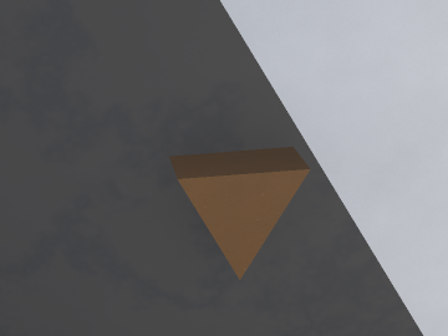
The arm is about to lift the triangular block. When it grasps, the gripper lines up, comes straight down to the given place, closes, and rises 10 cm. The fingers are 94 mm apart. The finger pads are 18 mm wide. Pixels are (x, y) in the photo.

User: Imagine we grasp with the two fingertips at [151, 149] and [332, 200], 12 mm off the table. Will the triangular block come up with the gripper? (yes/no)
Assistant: yes
